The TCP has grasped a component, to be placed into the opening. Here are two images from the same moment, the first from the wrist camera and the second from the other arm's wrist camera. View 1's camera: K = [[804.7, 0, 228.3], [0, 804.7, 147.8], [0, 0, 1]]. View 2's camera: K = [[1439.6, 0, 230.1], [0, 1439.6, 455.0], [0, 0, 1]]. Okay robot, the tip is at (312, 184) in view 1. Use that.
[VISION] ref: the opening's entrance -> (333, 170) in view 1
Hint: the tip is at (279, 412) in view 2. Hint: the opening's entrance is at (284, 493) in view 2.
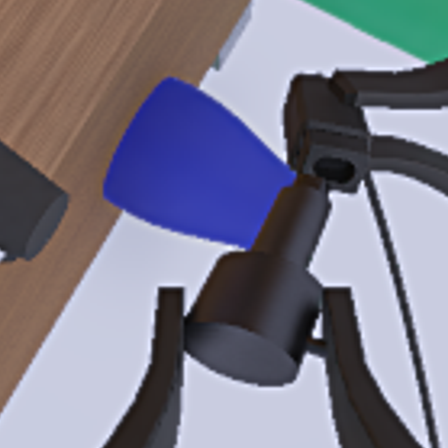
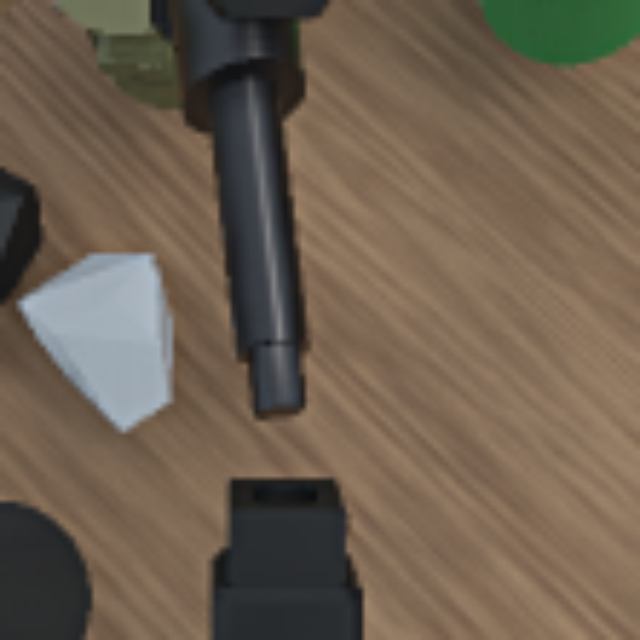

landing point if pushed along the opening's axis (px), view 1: (309, 167)
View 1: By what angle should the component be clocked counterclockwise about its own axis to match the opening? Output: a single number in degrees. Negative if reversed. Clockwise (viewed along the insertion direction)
-7
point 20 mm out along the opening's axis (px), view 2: (286, 266)
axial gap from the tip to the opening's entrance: 6 mm
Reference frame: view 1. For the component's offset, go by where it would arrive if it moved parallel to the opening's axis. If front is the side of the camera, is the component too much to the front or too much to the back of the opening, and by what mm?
Too much to the front, 2 mm.
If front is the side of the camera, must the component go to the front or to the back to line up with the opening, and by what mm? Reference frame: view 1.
To the back, 2 mm.
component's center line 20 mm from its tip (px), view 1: (285, 245)
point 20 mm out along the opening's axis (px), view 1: (346, 228)
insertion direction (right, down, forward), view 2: [0.00, 0.98, 0.19]
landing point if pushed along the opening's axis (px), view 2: (279, 481)
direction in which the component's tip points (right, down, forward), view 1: [0.33, -0.51, 0.80]
